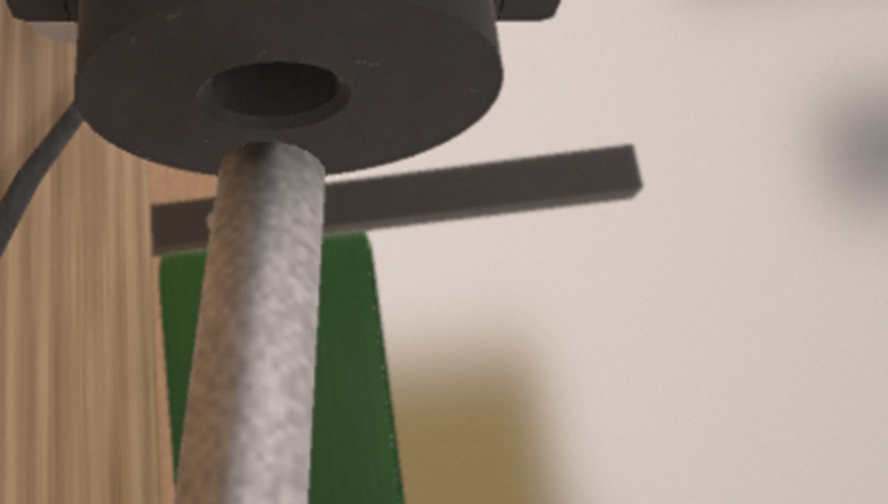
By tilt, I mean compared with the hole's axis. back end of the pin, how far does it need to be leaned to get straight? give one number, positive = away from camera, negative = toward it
+12°
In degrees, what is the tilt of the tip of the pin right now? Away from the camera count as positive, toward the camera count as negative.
+12°
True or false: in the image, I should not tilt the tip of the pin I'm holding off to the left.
False
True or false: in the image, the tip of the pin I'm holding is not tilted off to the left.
True
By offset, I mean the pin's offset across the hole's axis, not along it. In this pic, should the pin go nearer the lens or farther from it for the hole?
Nearer
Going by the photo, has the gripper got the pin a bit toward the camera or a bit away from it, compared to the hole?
A bit away from the camera, 2 mm.
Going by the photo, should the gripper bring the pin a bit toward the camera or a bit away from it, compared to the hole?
A bit toward the camera, 2 mm.
